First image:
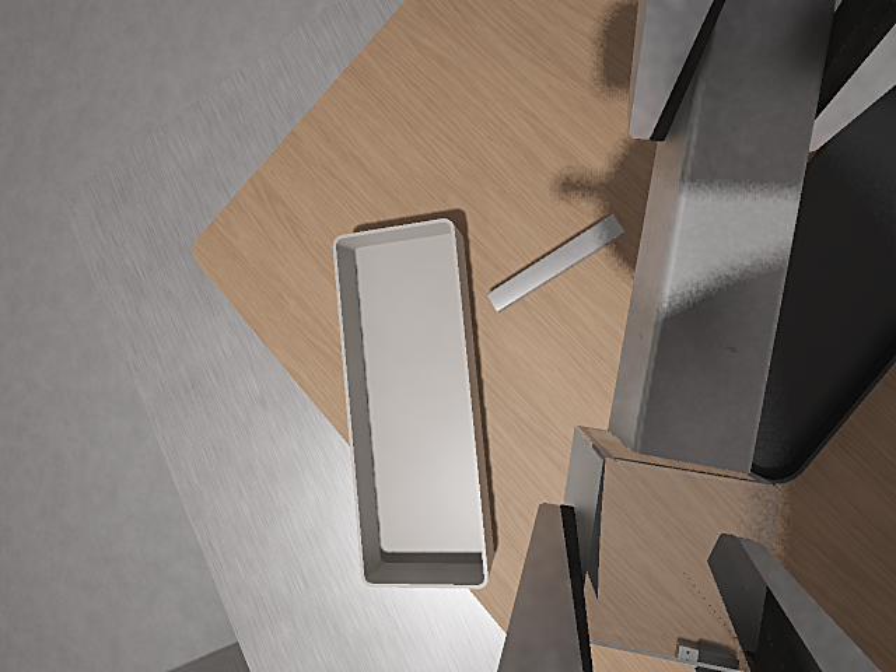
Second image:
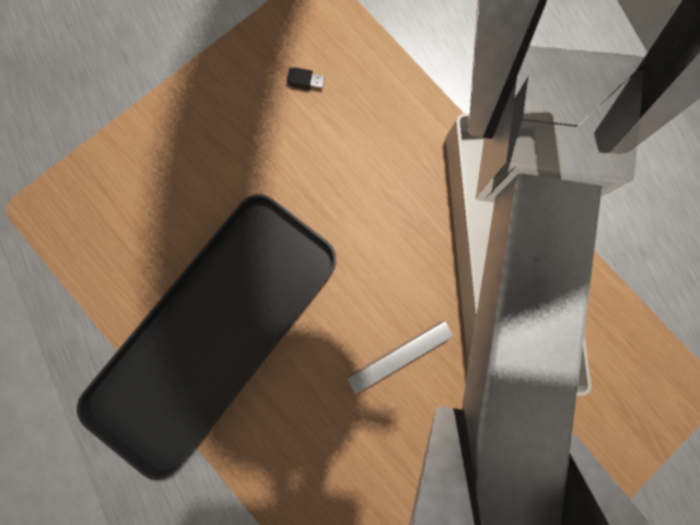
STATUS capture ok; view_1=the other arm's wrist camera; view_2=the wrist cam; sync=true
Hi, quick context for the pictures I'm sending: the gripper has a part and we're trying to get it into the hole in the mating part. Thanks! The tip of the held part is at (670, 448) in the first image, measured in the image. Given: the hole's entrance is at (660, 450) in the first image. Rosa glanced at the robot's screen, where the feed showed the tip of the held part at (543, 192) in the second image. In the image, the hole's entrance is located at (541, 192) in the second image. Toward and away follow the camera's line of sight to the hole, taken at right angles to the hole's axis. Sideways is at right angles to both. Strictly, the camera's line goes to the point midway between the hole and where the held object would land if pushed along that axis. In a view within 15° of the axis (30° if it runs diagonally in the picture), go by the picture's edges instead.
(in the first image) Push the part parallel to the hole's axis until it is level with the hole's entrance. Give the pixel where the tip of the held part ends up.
(669, 454)
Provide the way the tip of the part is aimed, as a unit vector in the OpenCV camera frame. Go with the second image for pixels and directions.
[0.20, -0.97, 0.12]
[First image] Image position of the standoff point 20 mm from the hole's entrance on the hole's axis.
(680, 318)
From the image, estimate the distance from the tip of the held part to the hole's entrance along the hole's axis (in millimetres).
1 mm
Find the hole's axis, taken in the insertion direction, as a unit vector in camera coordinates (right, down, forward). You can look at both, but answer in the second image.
[0.18, -0.98, 0.12]
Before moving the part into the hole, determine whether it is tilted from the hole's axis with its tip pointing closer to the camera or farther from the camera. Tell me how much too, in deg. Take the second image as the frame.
farther, 1°
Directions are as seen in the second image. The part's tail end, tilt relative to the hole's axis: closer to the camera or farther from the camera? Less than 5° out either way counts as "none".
none
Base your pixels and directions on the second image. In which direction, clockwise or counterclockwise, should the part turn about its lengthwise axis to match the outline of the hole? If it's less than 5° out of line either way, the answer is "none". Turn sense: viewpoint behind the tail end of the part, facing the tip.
none
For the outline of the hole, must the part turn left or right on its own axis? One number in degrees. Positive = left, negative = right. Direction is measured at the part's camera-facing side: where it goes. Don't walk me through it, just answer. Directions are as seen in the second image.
0
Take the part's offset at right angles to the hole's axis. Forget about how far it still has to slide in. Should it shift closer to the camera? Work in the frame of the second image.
No
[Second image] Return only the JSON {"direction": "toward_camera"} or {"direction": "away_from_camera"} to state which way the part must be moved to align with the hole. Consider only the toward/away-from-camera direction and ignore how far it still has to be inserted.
{"direction": "away_from_camera"}
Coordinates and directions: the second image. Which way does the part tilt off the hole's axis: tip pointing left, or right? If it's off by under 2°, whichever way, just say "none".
none
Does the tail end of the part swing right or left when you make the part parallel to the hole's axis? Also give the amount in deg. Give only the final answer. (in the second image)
right, 1°
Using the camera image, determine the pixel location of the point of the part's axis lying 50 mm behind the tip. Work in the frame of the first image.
(732, 104)
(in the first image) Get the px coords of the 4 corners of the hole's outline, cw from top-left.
(594, 430), (693, 446), (746, 476), (620, 455)
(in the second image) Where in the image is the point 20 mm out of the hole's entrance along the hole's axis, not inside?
(530, 287)
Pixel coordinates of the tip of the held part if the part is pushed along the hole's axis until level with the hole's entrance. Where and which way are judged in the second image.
(543, 188)
